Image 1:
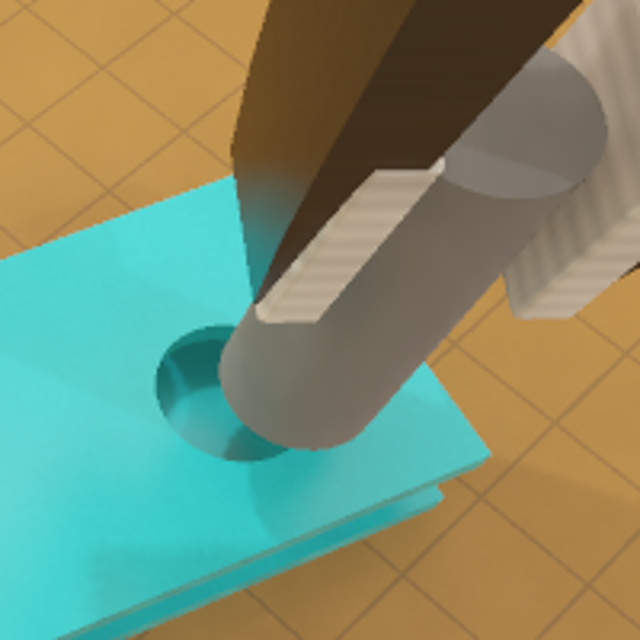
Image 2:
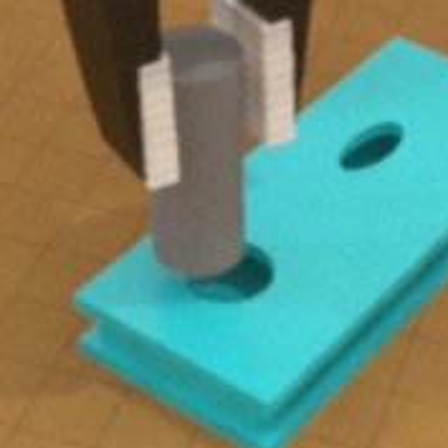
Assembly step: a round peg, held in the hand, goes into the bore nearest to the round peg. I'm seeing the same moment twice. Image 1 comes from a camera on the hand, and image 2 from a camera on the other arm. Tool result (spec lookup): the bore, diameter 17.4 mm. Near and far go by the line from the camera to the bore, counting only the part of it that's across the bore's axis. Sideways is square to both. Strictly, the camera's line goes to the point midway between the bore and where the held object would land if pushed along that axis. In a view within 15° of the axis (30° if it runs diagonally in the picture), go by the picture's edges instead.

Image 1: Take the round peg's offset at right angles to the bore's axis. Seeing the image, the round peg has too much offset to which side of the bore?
The right

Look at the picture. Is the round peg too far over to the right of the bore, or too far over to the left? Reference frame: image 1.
right
